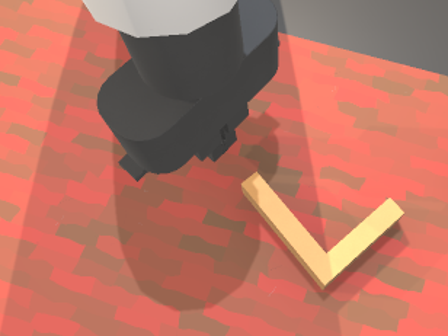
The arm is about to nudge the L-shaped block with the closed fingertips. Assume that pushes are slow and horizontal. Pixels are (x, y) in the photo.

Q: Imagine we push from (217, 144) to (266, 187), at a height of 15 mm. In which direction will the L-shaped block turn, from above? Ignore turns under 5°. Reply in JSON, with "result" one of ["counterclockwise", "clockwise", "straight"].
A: {"result": "straight"}
